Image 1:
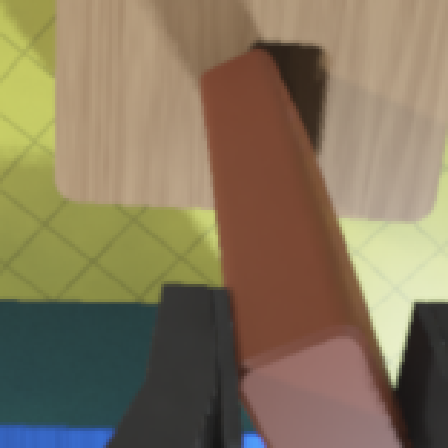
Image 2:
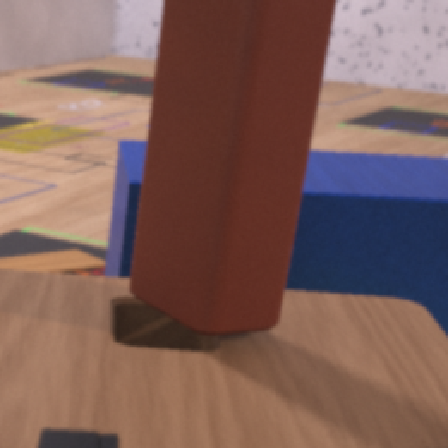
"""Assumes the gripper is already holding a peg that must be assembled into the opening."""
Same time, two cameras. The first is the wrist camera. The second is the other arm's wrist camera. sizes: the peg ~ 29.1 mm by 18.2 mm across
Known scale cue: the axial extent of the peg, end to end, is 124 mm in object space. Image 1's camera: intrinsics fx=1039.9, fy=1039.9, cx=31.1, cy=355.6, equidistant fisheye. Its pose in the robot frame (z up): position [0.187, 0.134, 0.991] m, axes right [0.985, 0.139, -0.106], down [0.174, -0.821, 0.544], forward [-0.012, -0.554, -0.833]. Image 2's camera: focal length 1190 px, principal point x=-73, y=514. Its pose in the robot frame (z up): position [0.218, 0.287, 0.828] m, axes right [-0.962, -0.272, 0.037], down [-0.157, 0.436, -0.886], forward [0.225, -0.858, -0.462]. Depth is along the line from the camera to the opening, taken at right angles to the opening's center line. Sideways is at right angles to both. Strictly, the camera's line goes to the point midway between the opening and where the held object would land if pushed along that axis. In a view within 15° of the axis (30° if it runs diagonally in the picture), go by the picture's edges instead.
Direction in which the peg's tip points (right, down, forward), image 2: [-0.04, 0.89, 0.46]
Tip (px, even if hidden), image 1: x=255, y=112
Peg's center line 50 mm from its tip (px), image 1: x=277, y=199
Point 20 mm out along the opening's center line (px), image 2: x=176, y=219

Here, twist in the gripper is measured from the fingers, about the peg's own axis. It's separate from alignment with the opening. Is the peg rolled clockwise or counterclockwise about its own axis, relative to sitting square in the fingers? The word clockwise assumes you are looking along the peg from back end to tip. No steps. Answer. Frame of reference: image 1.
Counterclockwise
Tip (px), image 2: x=200, y=311
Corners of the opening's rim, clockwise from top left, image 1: x=250, y=41, x=328, y=47, x=315, y=162, x=240, y=157
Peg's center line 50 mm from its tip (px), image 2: x=241, y=33
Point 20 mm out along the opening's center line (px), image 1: x=294, y=132
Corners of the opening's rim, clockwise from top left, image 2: x=114, y=296, x=205, y=303, x=217, y=351, x=115, y=343
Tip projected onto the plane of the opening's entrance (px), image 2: x=199, y=322
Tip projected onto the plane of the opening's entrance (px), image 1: x=254, y=108

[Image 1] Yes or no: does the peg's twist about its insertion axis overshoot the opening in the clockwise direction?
No

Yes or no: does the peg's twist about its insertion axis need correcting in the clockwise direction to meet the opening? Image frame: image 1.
Yes
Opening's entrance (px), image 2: x=162, y=322
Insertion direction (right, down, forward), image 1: [0.11, -0.54, 0.83]
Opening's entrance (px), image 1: x=284, y=103
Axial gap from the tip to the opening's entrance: 0.0022 m
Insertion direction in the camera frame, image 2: [-0.04, 0.89, 0.46]
